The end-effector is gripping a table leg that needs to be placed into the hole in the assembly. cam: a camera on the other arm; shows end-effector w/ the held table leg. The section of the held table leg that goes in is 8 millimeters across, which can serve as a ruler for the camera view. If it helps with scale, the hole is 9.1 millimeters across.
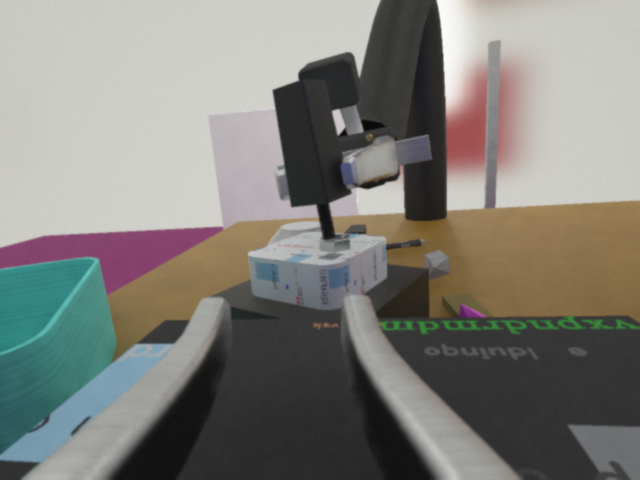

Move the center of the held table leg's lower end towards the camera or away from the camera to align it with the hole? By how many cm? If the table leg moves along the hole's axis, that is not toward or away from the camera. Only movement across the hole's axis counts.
Can't tell exactly from this view: probably between 0.0 cm and 1.1 cm away. A closer look or another angle would help.
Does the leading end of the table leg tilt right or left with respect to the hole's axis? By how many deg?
right, 7.1°
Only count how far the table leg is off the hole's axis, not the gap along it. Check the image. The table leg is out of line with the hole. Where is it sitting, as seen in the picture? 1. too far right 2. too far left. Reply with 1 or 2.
2
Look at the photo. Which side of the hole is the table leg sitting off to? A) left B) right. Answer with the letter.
A
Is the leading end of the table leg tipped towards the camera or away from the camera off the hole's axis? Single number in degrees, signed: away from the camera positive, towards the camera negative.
0.3
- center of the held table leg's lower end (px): [329, 238]
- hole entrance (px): [334, 237]
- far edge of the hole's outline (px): [334, 235]
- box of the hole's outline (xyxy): [326, 235, 342, 239]
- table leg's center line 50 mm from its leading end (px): [311, 147]
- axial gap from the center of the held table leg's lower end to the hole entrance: 0.1 cm
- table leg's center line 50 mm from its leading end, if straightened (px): [322, 145]
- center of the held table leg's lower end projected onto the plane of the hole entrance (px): [329, 240]
